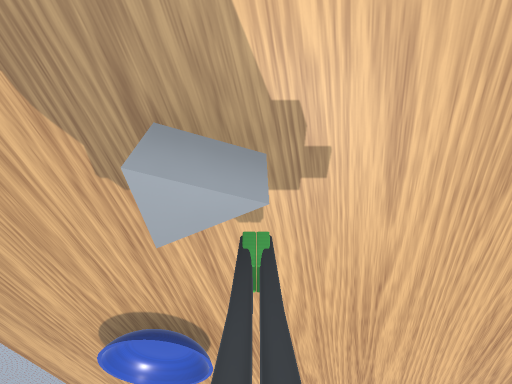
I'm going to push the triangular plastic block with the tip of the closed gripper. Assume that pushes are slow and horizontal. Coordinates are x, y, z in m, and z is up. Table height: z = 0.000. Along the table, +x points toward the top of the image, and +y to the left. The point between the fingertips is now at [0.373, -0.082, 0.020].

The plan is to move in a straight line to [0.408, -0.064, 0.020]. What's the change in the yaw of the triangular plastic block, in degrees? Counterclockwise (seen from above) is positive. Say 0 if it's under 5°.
31
